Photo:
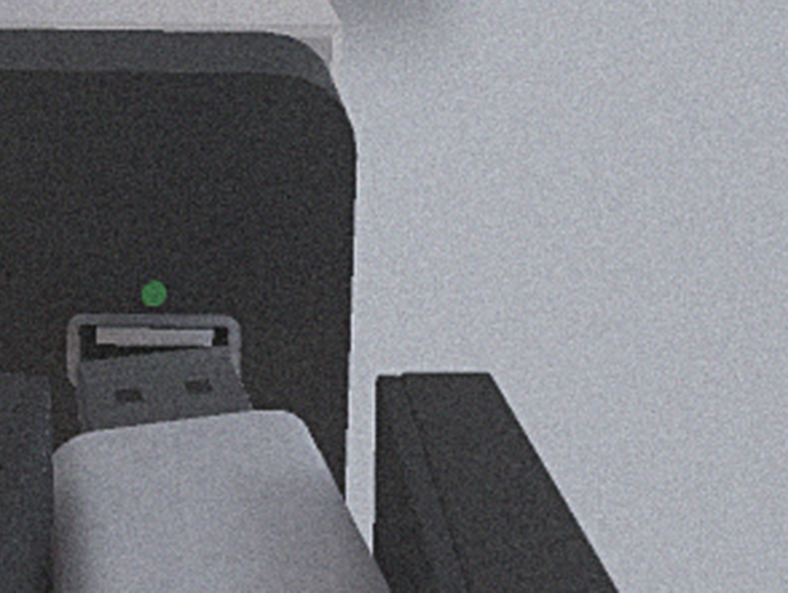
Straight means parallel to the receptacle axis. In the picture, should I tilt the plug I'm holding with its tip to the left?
No

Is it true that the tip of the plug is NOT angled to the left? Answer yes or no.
no

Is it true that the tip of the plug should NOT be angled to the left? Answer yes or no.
yes

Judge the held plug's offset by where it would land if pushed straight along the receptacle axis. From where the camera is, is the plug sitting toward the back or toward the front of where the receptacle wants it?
back

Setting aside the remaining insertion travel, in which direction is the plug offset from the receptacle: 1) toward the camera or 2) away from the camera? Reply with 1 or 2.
2

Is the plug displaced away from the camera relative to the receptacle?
Yes
